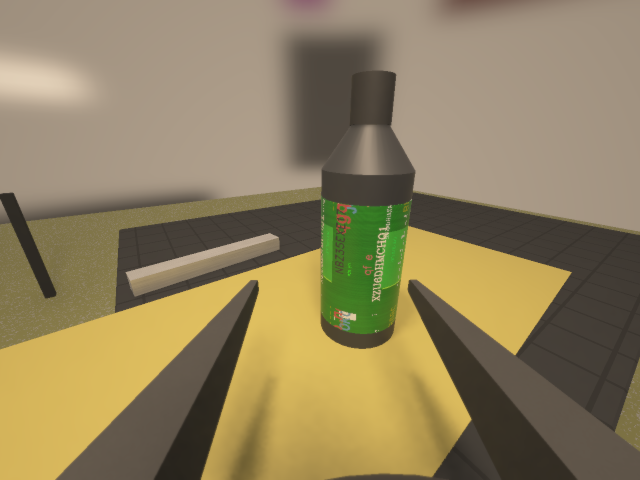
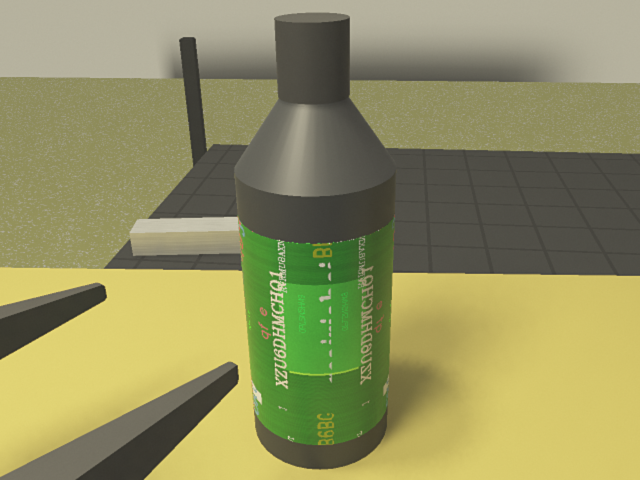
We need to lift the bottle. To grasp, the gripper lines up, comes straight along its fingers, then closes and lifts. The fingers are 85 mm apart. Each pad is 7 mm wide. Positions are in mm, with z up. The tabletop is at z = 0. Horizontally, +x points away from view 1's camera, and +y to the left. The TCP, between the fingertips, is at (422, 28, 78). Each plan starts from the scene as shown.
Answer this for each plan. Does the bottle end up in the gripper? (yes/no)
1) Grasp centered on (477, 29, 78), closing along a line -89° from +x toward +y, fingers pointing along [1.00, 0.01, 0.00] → no
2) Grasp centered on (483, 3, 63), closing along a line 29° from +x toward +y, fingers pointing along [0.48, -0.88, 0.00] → yes
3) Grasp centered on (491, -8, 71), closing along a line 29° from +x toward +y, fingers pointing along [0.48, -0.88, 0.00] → yes
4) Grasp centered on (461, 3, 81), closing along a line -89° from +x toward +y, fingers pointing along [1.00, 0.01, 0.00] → no
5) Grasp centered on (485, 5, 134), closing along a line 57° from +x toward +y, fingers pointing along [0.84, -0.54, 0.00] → yes
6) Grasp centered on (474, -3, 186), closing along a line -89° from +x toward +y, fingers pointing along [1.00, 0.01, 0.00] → no
